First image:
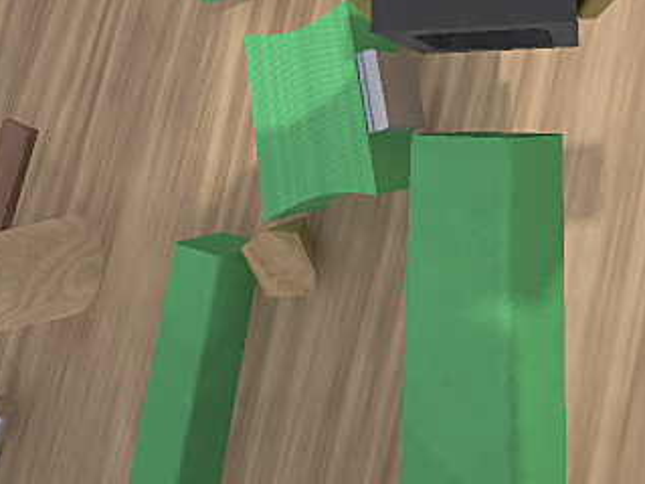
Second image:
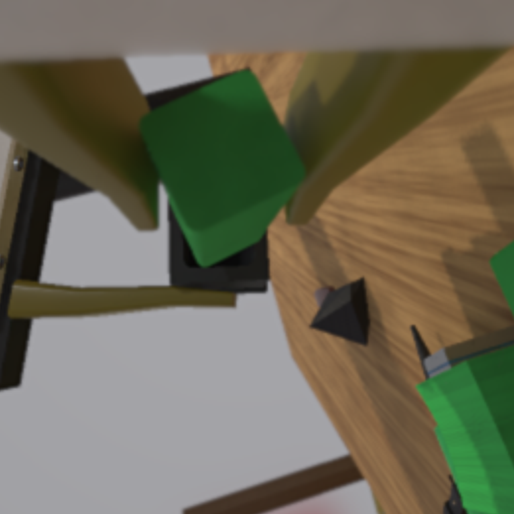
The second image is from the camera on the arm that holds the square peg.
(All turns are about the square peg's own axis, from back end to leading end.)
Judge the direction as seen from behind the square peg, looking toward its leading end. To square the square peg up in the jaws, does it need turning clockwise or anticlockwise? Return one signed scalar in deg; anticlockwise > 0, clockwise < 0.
-24
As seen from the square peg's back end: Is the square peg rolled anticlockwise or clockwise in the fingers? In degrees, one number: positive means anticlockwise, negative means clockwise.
24
